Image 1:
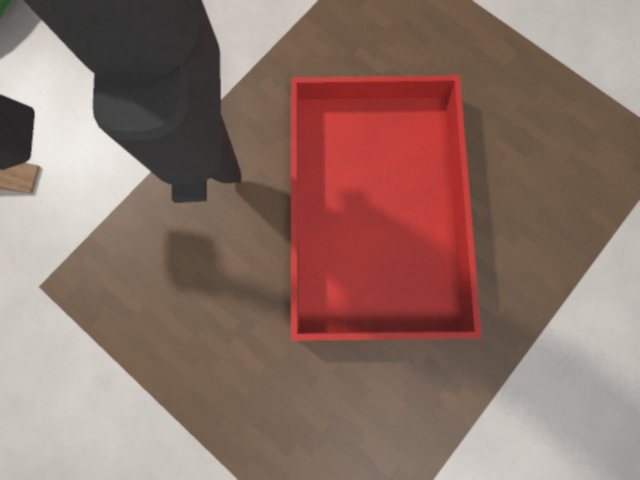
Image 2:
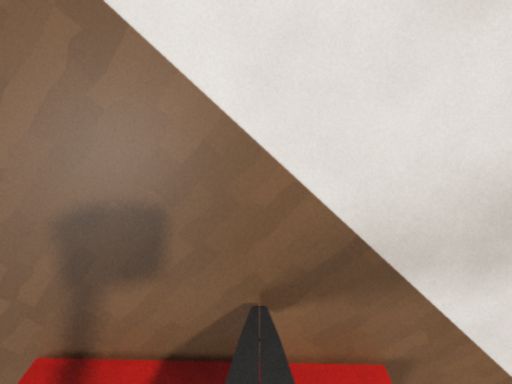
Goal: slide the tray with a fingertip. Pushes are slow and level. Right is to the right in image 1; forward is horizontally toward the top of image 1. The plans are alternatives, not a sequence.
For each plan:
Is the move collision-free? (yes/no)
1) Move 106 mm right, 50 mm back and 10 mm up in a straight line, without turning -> no
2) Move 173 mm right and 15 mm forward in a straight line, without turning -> no
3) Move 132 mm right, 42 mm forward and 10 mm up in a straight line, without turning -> no
